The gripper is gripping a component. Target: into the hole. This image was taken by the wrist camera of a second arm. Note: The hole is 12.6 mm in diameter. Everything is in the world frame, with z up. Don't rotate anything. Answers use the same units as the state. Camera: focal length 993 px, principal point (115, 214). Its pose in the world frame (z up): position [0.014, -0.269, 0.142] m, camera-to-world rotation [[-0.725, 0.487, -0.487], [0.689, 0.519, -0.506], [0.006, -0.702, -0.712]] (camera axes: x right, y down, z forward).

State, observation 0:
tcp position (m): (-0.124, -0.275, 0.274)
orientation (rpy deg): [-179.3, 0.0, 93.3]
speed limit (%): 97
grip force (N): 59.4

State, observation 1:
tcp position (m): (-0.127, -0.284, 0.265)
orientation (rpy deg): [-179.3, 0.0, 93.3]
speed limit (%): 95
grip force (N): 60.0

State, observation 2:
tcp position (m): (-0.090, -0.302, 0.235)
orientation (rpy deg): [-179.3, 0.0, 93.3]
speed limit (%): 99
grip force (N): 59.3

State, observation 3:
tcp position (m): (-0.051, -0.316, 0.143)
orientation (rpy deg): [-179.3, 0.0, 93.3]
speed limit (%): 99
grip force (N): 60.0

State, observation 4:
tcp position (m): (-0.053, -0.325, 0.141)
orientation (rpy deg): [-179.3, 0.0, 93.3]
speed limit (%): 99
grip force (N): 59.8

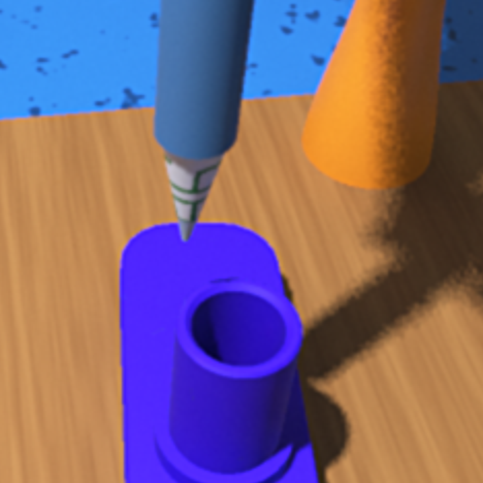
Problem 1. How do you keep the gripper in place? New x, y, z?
(-0.053, -0.325, 0.141)
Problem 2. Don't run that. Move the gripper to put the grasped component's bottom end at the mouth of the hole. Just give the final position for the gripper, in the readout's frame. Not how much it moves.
(-0.056, -0.317, 0.129)
